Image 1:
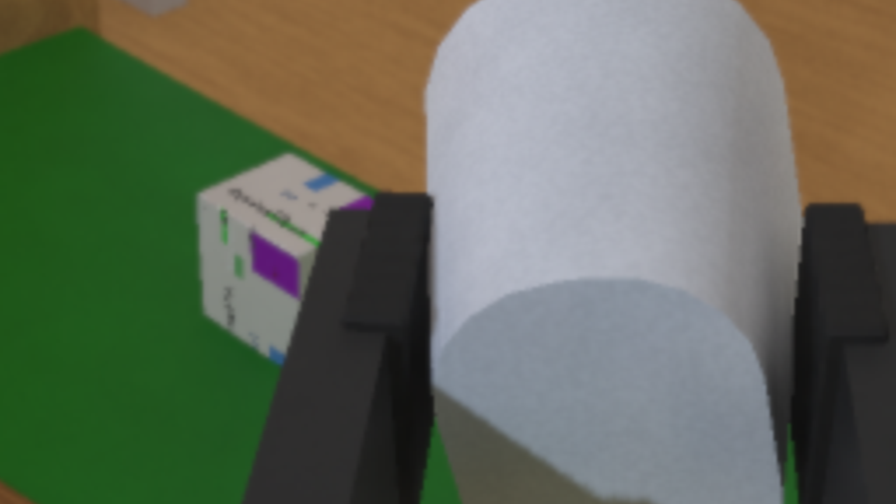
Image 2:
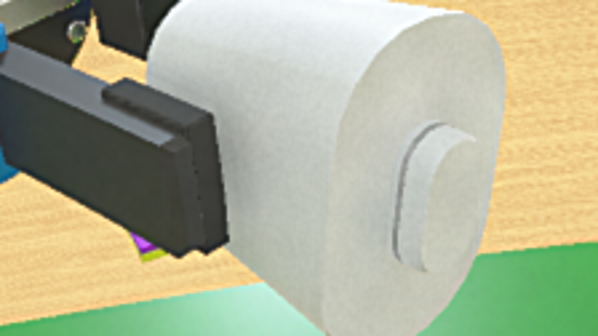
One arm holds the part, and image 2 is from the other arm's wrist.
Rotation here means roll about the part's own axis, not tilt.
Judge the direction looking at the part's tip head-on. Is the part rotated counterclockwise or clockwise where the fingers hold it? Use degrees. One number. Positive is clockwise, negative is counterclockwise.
11
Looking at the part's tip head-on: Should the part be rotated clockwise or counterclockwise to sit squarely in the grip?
Counterclockwise
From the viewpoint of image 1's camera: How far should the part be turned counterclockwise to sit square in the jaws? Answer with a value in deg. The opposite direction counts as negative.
-11
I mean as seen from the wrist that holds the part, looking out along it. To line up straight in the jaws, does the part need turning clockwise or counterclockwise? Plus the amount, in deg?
Clockwise, 11°
